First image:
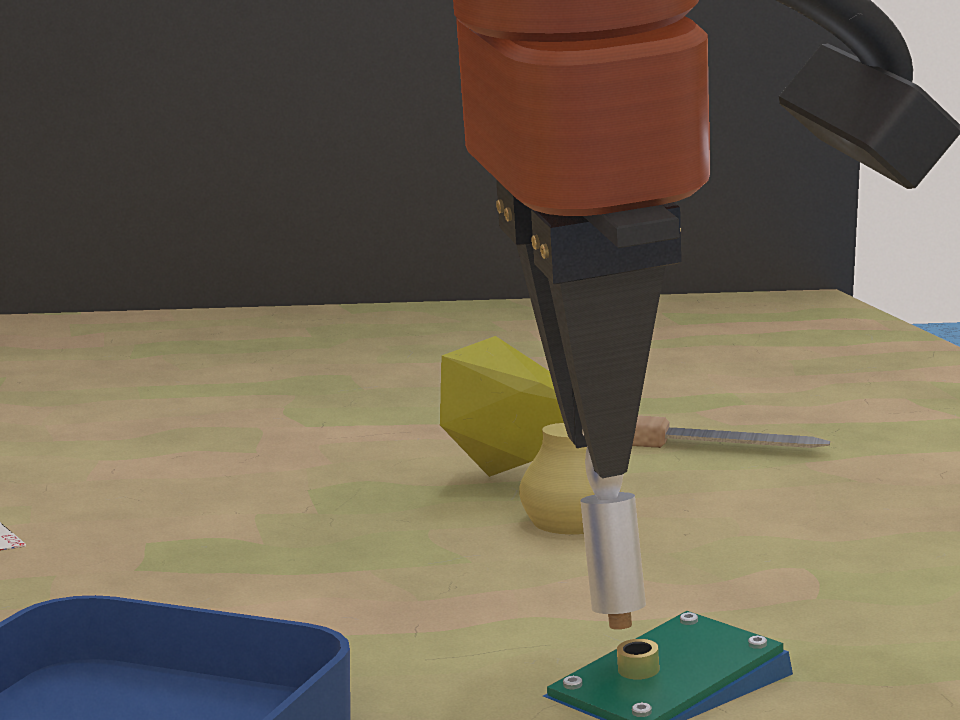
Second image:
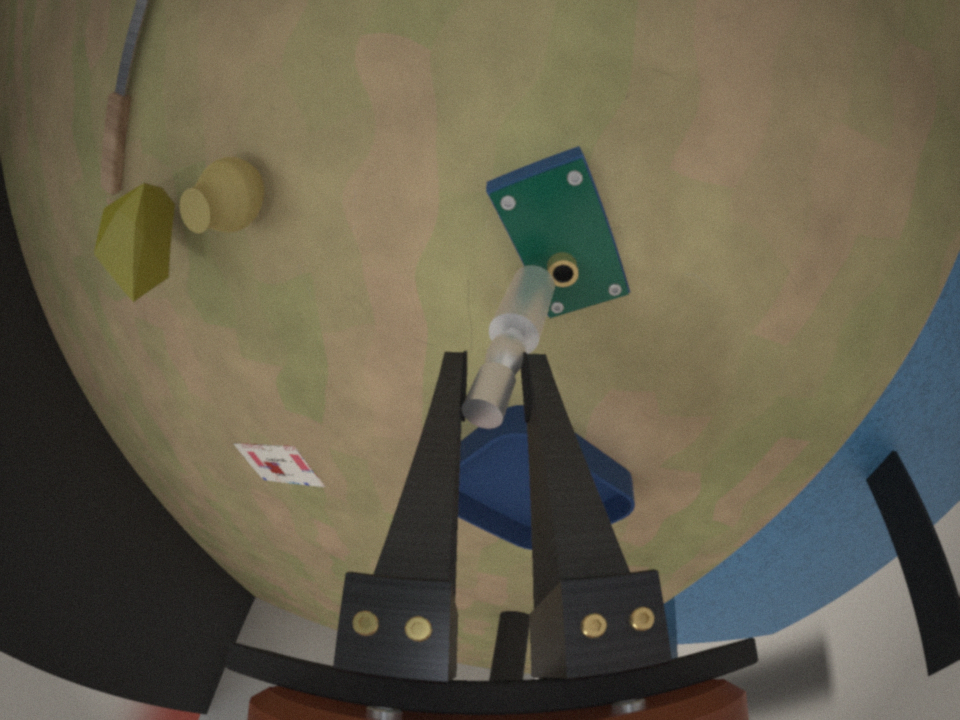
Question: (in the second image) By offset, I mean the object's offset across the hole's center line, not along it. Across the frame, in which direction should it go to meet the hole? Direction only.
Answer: right

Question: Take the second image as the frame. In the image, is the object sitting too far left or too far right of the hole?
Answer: Left

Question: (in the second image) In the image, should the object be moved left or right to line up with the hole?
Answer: Right

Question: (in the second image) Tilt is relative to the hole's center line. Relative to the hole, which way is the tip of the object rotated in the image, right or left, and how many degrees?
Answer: Right, 10 degrees

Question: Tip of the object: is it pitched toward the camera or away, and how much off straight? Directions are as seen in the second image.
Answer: Away, 3°

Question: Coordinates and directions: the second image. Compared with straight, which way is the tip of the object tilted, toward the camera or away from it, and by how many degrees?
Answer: Away from the camera, 3°

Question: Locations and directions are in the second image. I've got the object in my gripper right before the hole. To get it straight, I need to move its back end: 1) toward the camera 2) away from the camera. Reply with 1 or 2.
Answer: 2
